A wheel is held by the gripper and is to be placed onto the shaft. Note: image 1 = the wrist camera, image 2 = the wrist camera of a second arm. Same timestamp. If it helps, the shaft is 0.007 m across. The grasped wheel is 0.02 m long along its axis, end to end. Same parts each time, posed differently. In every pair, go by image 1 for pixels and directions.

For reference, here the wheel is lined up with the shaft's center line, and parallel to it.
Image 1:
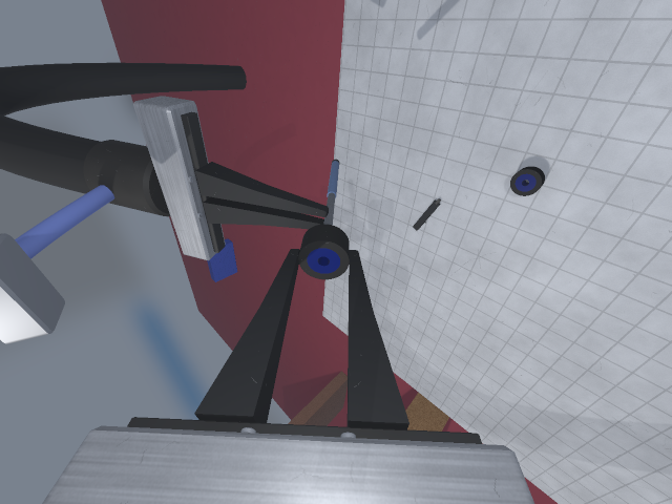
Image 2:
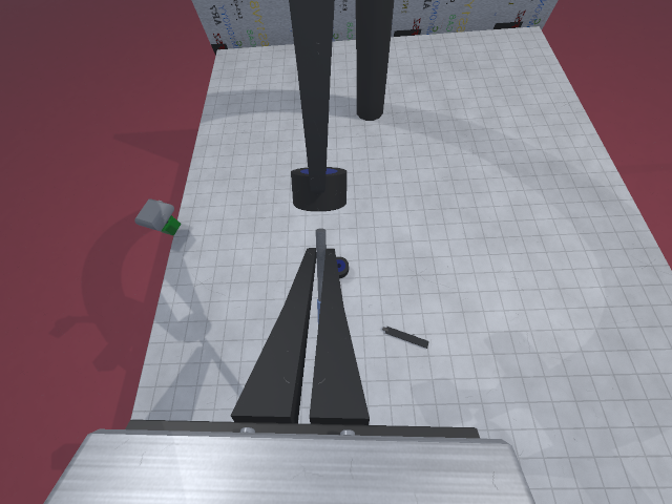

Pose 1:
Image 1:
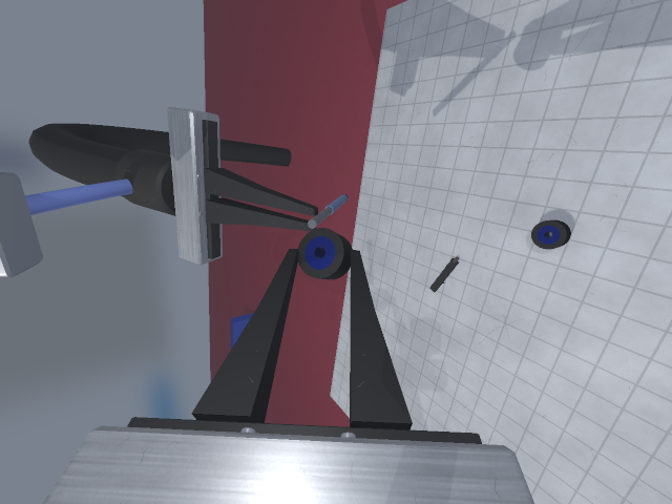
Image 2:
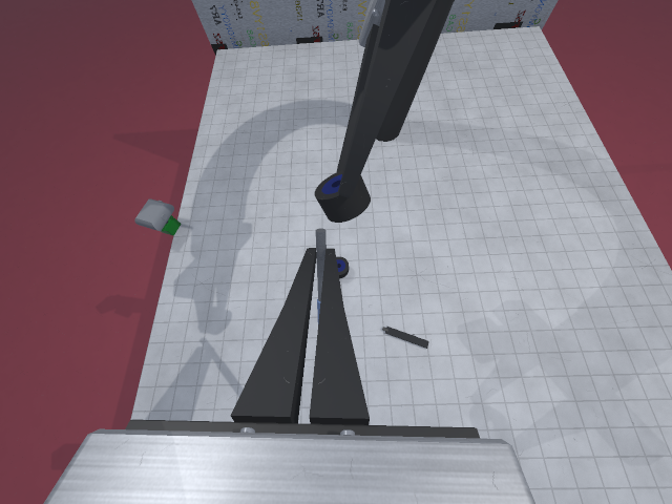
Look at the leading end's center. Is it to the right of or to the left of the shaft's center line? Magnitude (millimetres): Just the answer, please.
17 mm right
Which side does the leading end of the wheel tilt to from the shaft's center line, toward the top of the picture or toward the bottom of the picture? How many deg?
26° down
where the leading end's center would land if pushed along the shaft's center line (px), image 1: [334, 252]

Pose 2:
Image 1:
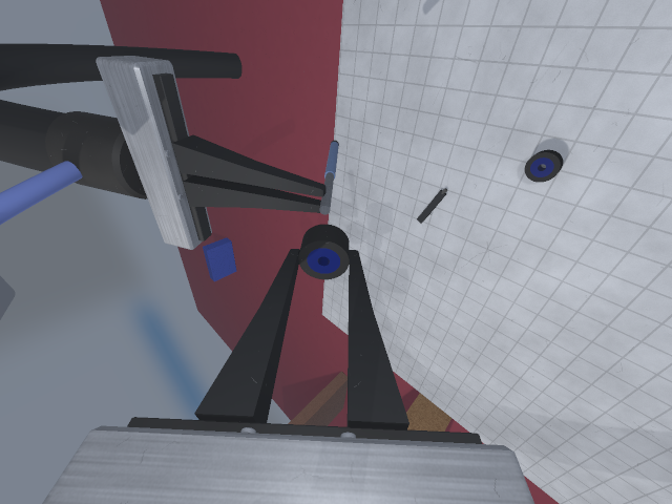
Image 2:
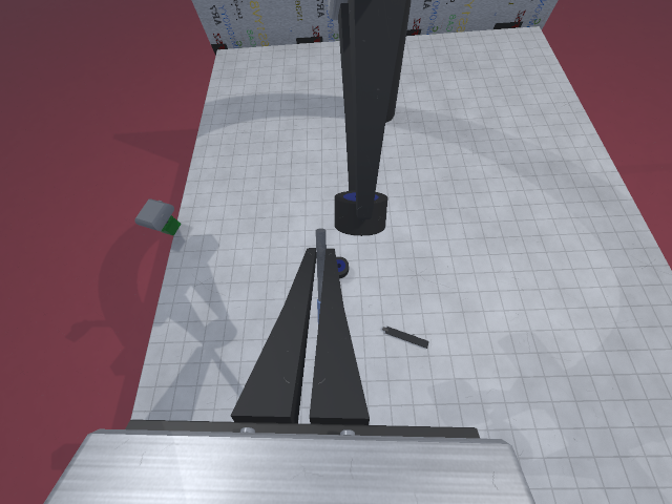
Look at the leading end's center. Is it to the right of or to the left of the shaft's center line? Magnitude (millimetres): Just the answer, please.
4 mm right
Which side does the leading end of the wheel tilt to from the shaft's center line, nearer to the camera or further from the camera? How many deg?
0°
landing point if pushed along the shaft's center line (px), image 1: [326, 241]
